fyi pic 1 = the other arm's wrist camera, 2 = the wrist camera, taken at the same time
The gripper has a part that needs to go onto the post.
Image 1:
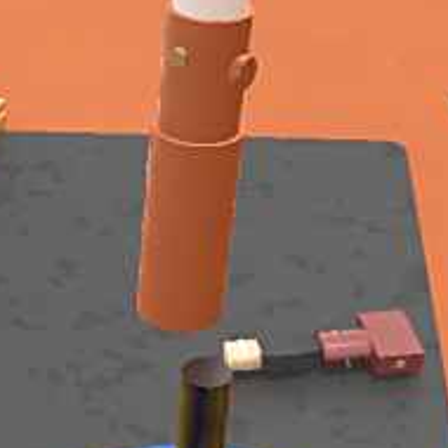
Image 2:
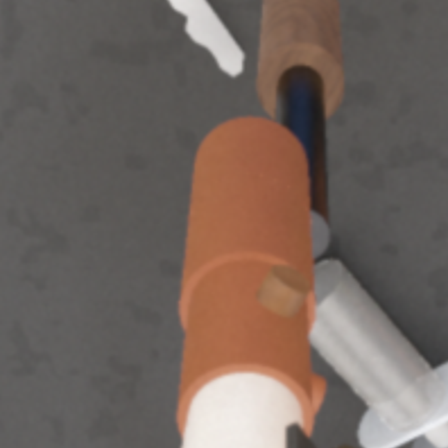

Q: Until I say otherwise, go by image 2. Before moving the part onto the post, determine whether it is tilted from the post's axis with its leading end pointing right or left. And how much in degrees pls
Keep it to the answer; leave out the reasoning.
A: Left, 1 degree

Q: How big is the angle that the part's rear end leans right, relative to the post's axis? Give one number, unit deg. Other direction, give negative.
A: 1

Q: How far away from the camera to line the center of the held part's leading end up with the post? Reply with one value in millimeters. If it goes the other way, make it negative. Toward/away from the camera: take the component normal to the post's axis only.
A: 9

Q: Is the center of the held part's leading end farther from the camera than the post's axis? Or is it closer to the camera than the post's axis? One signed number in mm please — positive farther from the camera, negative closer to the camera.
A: -9

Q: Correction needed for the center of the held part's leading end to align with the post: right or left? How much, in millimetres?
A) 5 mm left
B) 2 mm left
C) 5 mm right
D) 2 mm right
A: C

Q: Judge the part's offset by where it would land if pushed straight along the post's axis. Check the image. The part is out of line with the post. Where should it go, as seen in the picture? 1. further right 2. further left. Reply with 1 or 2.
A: 1
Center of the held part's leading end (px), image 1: [179, 310]
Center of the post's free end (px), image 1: [207, 372]
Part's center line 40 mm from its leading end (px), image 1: [209, 13]
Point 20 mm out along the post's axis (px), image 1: [219, 234]
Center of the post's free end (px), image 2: [299, 235]
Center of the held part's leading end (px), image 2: [251, 169]
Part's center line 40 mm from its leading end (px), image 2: [245, 413]
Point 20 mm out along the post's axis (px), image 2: [299, 343]
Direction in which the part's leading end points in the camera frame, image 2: [-0.02, -0.64, 0.77]
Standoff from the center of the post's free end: 3 mm
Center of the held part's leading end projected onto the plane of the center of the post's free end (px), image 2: [252, 157]
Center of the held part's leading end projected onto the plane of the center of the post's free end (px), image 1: [177, 327]
